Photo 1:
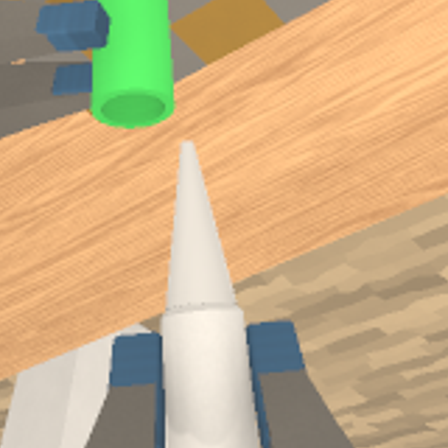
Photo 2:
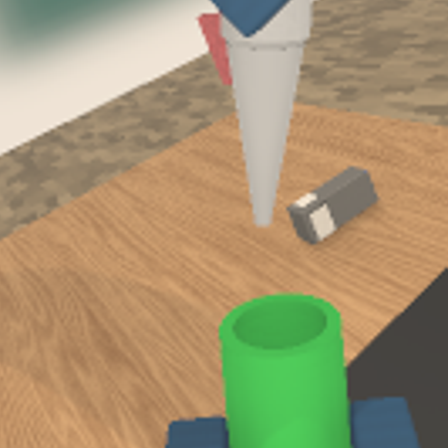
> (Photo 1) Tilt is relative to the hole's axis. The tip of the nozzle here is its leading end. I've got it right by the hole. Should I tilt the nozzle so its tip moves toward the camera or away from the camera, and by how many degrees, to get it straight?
Tip away from the camera, 6°
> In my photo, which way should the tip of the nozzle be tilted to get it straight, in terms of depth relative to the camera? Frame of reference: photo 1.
Away from the camera
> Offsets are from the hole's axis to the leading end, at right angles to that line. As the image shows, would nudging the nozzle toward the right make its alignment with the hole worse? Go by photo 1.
Yes
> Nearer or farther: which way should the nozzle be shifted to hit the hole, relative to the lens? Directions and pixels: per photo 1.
Farther
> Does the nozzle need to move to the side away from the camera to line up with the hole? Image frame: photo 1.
Yes
